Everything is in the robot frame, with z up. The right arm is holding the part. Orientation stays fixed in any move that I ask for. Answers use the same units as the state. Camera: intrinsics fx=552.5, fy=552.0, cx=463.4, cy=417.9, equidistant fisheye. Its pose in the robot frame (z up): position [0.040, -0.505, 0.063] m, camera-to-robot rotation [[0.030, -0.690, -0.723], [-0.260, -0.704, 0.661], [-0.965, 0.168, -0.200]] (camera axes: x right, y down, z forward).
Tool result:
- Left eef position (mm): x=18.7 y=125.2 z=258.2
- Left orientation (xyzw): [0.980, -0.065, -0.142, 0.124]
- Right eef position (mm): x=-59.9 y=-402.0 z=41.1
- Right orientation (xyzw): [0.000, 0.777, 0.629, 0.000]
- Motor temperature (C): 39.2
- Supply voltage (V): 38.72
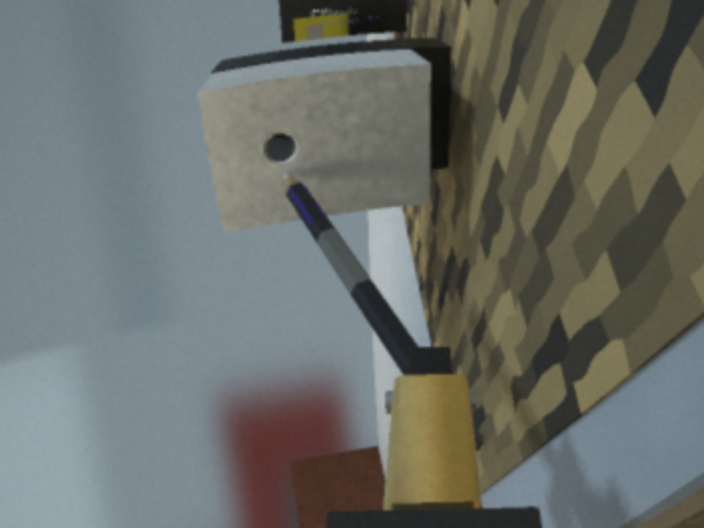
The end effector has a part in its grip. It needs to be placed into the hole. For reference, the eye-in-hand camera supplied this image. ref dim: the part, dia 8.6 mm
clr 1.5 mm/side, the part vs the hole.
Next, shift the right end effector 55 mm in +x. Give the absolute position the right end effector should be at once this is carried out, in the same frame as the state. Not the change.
x=-4.9 y=-402.0 z=41.1

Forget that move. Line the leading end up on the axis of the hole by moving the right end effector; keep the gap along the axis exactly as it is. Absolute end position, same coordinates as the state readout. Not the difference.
x=-49.2 y=-402.0 z=41.6
